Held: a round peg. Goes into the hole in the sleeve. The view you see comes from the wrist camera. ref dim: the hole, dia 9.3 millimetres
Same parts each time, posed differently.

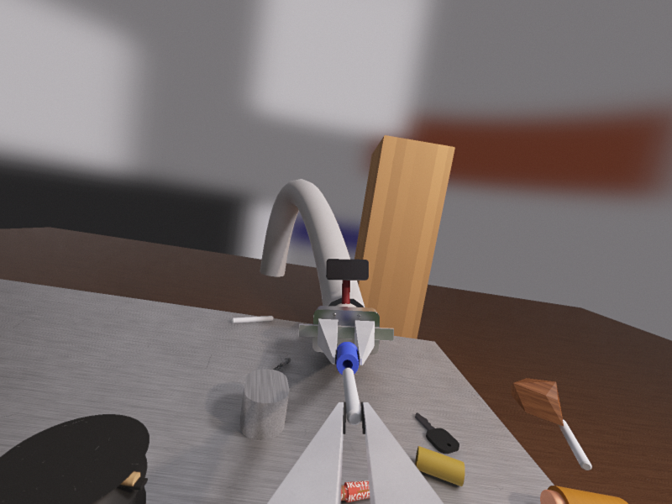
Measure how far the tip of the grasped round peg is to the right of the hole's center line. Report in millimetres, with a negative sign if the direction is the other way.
0.0

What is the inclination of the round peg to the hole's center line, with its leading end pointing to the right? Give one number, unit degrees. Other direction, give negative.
-2

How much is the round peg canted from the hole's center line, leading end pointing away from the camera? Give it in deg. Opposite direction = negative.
0
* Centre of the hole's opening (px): (347, 364)
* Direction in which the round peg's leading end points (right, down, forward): [-0.01, 0.06, 1.00]

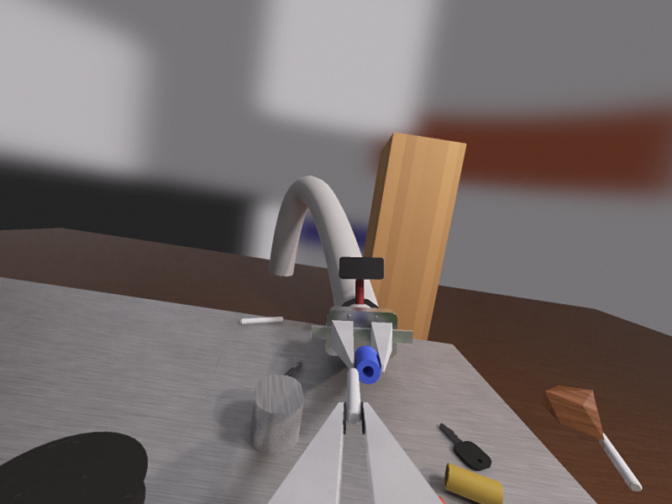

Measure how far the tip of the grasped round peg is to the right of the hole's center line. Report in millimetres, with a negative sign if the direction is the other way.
-12.6

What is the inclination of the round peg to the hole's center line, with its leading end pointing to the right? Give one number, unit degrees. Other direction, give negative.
0

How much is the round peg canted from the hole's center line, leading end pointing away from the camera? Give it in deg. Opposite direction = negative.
0
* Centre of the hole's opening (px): (368, 371)
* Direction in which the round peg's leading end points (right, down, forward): [0.05, 0.06, 1.00]

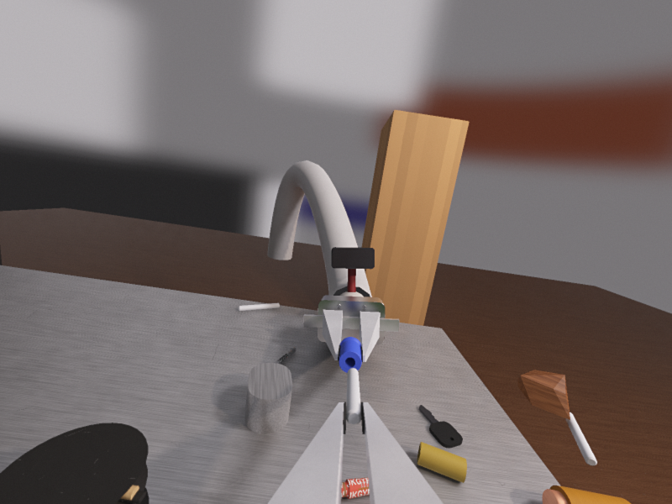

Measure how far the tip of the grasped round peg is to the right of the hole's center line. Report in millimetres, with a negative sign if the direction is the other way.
2.2

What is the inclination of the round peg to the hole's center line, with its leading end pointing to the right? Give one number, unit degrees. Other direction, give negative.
0

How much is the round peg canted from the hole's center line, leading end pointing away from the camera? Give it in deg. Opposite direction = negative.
5
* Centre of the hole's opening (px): (350, 362)
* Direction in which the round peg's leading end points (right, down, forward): [0.05, 0.06, 1.00]

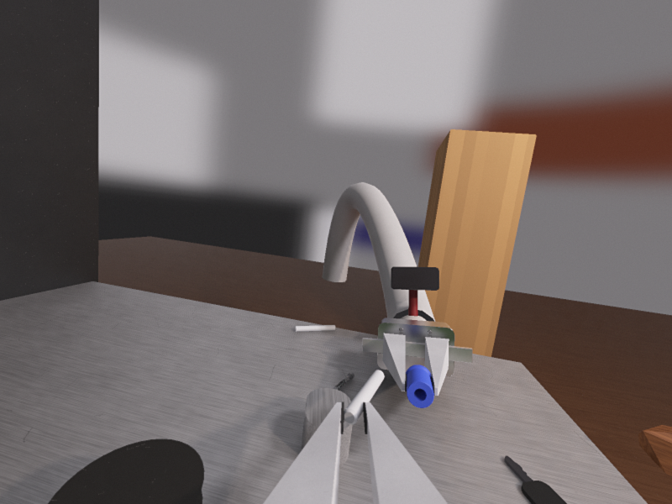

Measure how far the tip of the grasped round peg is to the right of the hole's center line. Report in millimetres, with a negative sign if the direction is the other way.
-32.2

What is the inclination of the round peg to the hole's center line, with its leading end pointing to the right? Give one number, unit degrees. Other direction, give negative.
9

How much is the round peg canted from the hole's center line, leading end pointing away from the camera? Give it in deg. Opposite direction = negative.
-1
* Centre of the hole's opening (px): (420, 394)
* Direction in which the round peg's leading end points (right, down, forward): [0.38, 0.05, 0.92]

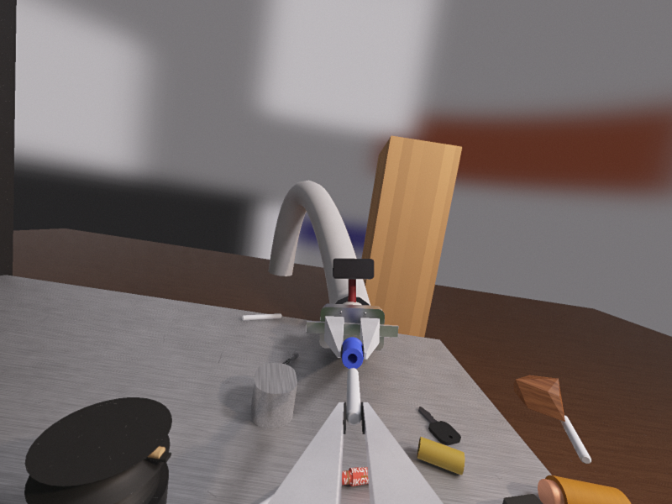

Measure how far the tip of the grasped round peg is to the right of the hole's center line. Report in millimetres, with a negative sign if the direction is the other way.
0.0

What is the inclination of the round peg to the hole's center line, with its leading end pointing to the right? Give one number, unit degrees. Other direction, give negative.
0

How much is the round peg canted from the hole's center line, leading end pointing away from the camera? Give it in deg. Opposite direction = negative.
0
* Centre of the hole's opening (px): (352, 358)
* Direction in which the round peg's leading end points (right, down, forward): [0.05, 0.06, 1.00]

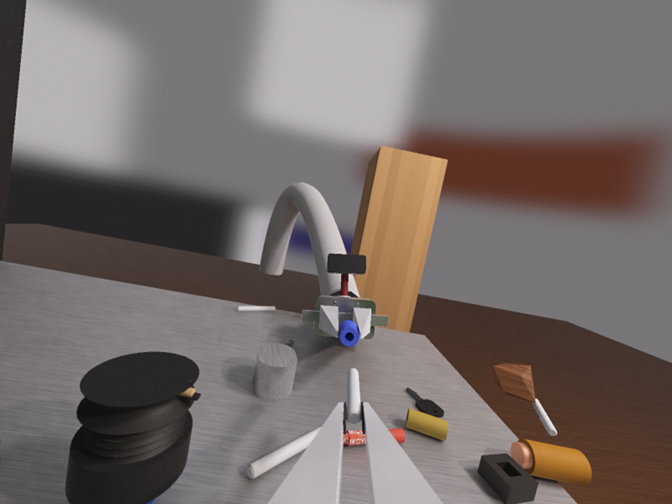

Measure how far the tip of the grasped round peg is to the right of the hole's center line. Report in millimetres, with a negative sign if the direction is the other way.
-0.5

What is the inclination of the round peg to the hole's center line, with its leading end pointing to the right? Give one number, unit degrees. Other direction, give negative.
3

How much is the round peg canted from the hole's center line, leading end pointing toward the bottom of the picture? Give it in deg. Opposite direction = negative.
-2
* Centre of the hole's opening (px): (349, 336)
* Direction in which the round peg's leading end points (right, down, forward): [0.05, 0.06, 1.00]

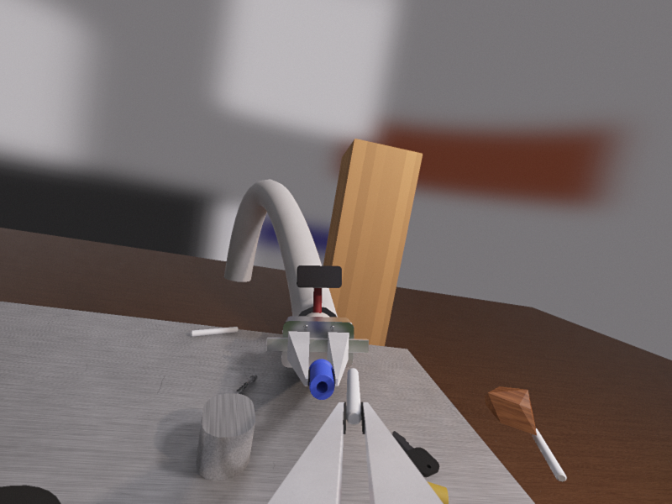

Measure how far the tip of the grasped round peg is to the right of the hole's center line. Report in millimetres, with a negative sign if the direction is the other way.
26.6

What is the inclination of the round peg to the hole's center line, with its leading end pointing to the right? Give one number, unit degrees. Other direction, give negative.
8
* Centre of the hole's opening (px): (322, 387)
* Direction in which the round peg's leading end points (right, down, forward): [0.05, 0.06, 1.00]

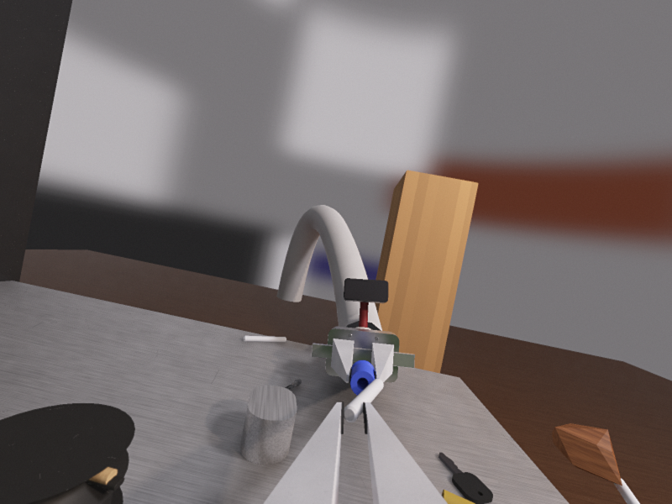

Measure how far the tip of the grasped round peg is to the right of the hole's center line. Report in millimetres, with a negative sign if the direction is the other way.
12.4

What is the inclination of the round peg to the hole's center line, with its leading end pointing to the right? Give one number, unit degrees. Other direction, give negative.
17

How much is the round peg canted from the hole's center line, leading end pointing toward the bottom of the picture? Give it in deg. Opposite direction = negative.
0
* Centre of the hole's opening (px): (362, 383)
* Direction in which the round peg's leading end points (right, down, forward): [0.37, 0.17, 0.91]
